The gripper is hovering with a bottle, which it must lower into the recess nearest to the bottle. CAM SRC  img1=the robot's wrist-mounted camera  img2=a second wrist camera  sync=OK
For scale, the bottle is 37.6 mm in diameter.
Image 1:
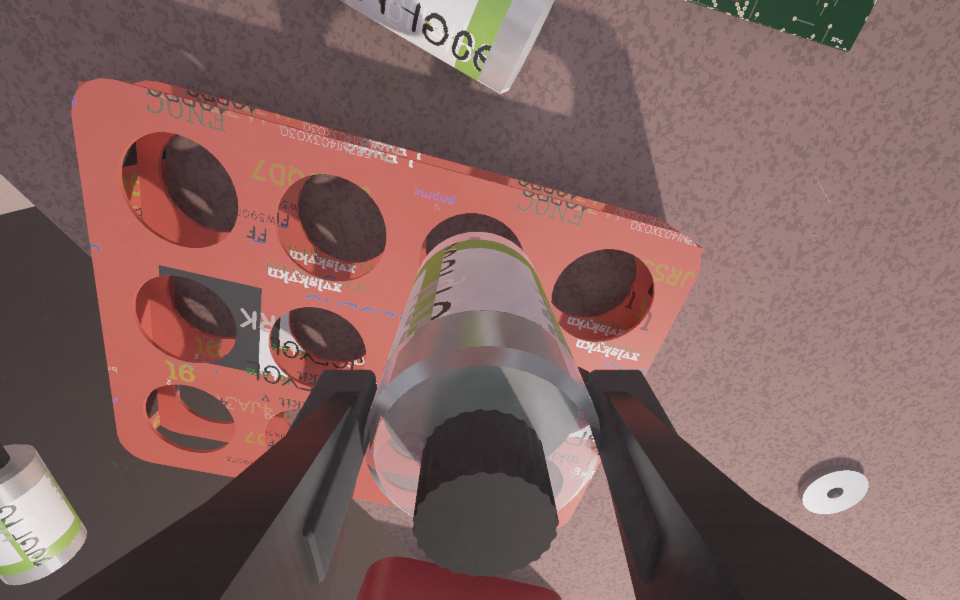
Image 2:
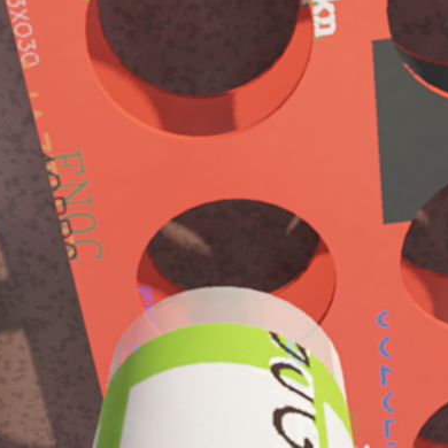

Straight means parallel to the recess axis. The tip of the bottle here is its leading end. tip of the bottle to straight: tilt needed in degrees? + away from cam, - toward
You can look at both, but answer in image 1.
-2.9°

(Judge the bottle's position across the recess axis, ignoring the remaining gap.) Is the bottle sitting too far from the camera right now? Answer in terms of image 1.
No

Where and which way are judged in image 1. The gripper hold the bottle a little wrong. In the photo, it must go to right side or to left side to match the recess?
Left side

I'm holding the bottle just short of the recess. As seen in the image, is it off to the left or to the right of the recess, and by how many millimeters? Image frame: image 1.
To the right, 2.1 mm
